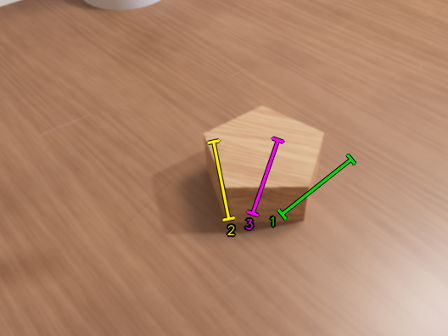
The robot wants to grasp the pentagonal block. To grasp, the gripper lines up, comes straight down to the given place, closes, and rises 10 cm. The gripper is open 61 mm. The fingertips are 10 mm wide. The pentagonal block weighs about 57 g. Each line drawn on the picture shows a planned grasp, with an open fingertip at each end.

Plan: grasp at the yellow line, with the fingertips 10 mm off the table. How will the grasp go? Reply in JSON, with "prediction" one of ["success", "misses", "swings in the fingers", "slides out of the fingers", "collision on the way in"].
{"prediction": "success"}
